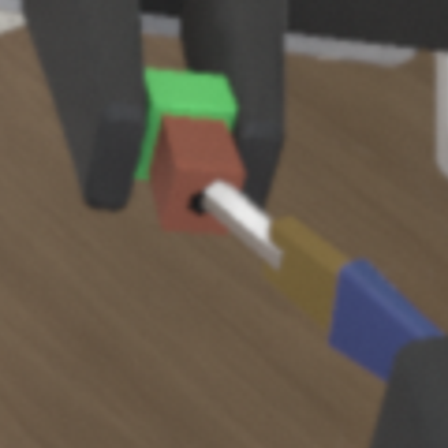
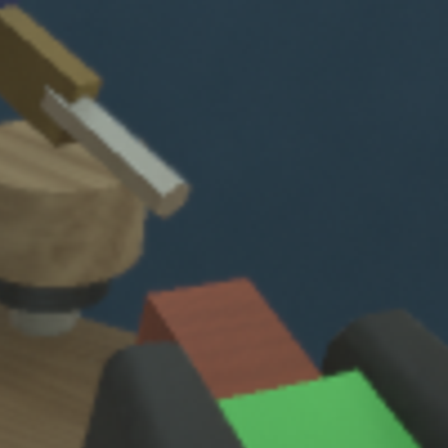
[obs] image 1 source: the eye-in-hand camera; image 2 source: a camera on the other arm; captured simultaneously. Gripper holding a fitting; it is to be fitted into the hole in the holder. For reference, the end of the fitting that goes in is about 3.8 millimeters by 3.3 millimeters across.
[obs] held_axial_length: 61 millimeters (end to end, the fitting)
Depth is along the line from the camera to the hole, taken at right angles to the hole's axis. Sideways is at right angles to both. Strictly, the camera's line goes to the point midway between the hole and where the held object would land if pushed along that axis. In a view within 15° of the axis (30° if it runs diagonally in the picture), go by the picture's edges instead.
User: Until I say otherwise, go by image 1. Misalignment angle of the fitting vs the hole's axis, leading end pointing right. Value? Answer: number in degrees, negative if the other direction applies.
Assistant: -20
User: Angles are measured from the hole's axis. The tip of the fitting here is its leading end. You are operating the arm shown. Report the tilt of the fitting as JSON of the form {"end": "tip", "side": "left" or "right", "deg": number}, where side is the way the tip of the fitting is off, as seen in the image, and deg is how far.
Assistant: {"end": "tip", "side": "left", "deg": 20}
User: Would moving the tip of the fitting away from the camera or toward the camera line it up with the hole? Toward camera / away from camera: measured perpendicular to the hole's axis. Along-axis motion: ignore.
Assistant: Away
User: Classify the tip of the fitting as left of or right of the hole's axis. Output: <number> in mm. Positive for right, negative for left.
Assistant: 1.7
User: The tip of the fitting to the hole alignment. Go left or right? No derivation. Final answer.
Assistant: Left
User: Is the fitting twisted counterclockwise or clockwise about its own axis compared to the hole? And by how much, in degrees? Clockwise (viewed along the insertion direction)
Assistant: Hard to tell from this view: somewhere between 2° clockwise and 26° counterclockwise. A closer look or another angle would help.
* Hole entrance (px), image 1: (202, 202)
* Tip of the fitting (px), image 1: (216, 195)
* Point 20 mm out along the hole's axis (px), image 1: (232, 302)
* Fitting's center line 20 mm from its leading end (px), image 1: (316, 277)
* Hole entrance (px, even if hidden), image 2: (185, 333)
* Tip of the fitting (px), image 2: (173, 200)
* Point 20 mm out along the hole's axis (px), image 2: (94, 197)
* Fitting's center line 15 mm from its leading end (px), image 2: (62, 100)
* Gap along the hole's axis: 8.8 mm
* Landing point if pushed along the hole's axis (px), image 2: (220, 261)
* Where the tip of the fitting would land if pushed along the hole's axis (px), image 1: (203, 156)
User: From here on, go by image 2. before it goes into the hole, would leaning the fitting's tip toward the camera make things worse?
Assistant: no
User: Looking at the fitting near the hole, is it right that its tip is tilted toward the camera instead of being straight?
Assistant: No
